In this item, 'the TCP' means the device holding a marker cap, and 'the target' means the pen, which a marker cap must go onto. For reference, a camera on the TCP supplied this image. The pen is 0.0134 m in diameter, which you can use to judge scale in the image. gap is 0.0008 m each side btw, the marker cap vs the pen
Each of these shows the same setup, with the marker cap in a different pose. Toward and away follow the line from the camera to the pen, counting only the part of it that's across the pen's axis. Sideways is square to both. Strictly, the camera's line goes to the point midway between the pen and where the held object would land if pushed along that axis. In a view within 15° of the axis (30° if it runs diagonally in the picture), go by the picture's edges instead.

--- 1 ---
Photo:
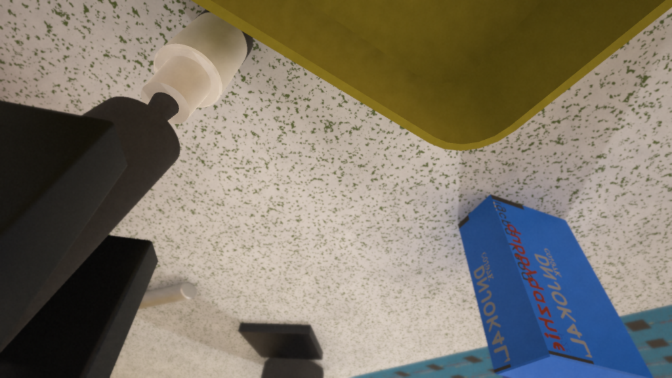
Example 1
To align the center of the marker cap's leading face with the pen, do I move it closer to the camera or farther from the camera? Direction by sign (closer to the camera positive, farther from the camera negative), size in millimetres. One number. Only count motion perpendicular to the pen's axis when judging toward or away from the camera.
-1.6
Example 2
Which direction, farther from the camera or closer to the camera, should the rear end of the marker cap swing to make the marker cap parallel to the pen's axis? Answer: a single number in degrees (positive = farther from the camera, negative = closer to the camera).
0
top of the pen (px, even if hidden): (147, 124)
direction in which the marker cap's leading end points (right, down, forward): [0.15, -0.64, 0.75]

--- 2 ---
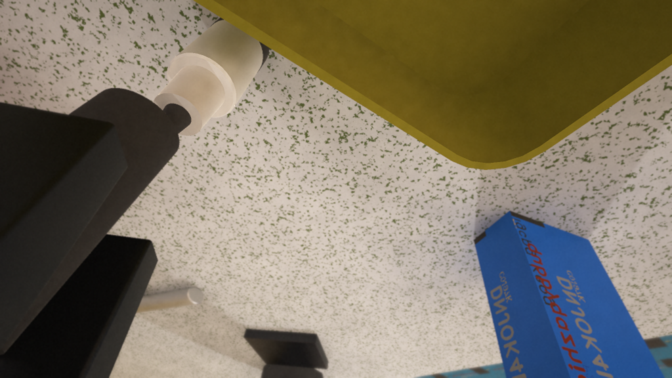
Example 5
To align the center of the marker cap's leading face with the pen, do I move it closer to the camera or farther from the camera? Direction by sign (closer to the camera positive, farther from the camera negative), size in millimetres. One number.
0.0
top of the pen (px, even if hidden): (158, 137)
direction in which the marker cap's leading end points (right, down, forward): [0.17, -0.69, 0.70]
